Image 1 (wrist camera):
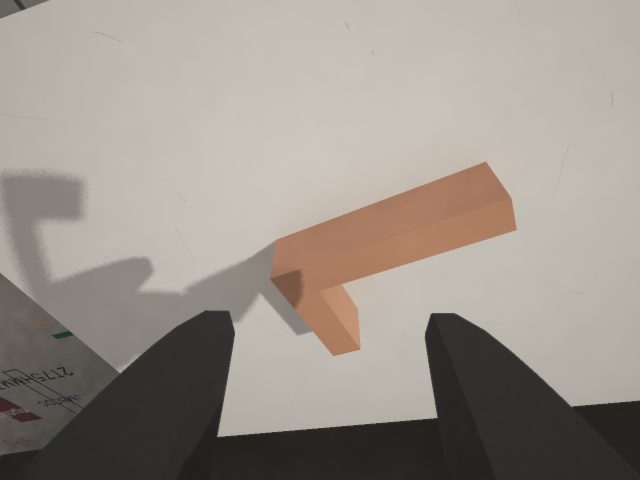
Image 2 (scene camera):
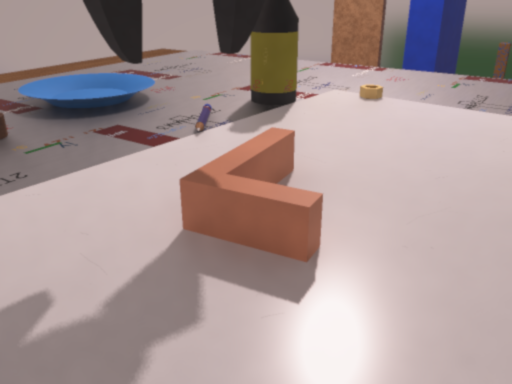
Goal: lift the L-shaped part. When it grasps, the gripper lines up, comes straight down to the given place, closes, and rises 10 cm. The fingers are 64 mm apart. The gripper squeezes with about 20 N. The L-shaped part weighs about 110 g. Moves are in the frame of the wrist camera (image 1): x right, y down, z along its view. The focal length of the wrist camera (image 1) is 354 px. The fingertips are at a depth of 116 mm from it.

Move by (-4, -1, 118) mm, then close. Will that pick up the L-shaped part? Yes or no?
Yes

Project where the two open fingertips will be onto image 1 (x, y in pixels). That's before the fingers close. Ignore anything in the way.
(270, 279) and (367, 280)

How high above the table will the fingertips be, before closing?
6 mm

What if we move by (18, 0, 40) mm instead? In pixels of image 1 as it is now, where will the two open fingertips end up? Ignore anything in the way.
(295, 300) and (441, 302)

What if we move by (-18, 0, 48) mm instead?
(219, 297) and (357, 299)
